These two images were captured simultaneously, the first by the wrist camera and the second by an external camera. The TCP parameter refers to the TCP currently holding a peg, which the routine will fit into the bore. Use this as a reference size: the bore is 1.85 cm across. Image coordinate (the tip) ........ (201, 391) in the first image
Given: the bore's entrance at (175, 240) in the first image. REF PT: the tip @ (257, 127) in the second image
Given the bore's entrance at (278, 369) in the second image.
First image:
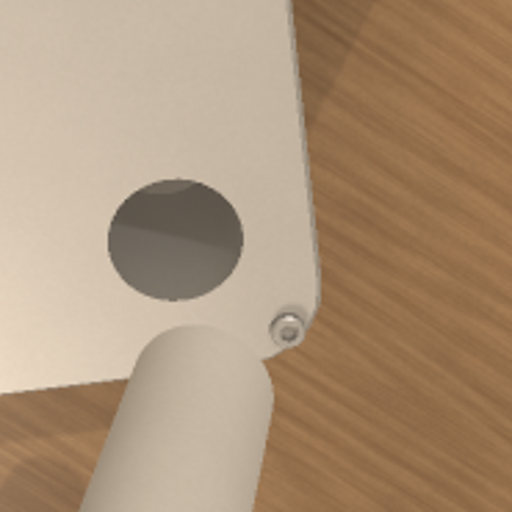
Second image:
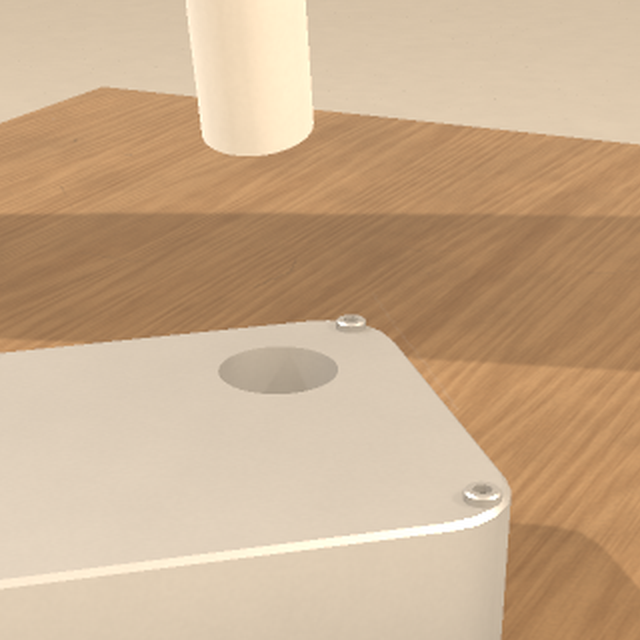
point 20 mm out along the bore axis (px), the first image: (187, 323)
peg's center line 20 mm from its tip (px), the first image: (172, 494)
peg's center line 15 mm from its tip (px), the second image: (248, 27)
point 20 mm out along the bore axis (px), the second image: (276, 244)
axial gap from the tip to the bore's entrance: 37.4 mm
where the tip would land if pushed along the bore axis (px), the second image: (262, 370)
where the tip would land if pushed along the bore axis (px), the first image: (176, 224)

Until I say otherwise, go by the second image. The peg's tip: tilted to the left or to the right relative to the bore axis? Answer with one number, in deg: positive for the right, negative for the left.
4

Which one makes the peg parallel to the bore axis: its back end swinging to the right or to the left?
right

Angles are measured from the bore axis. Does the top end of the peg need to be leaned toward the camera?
No

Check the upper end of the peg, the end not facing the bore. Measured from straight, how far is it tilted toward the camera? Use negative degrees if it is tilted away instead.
14°

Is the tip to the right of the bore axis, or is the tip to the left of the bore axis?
left

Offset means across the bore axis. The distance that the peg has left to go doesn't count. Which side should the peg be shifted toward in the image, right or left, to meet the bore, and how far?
Right, 2.4 mm
